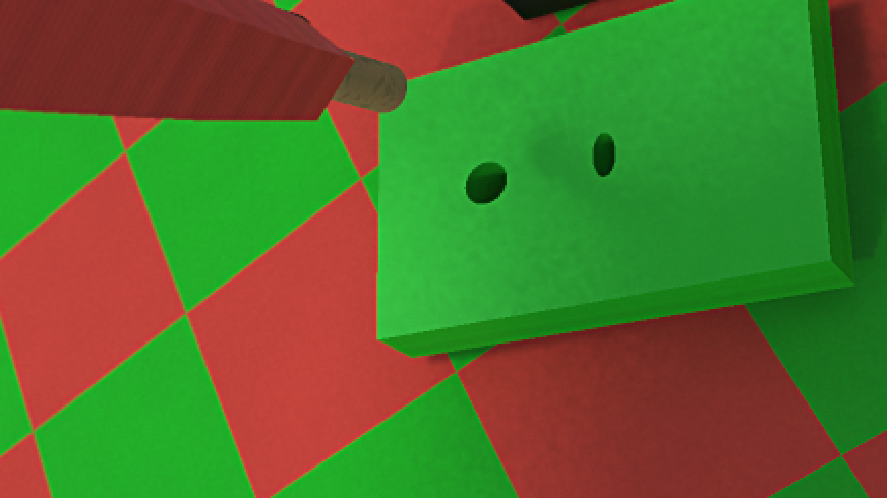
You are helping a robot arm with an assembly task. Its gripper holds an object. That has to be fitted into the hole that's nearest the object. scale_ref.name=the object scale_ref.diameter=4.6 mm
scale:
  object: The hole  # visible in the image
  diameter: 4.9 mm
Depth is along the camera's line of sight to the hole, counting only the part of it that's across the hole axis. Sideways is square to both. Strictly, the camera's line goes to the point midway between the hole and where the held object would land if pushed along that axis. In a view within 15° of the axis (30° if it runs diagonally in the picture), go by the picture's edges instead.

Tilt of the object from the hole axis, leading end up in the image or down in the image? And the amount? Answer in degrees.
11 degrees up
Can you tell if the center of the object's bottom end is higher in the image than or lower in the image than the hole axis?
higher
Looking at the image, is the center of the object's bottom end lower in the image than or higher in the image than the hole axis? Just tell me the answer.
higher
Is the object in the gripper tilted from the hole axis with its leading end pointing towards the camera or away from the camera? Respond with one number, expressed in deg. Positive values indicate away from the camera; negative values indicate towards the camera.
9
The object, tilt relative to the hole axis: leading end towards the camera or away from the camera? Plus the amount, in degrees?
9 degrees away
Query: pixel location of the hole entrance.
[485, 182]
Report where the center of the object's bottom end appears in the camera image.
[388, 89]
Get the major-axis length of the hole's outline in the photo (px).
47
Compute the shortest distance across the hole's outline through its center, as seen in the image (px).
37
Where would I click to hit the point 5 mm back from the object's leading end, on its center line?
[359, 81]
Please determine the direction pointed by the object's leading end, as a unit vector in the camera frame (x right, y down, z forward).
[0.64, 0.03, 0.76]
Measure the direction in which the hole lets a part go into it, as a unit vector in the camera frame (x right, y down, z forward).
[0.63, 0.28, 0.72]
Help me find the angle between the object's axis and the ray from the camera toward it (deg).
33
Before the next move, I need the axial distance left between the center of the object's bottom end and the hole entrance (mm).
22
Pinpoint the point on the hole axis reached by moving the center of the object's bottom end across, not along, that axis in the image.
[376, 103]
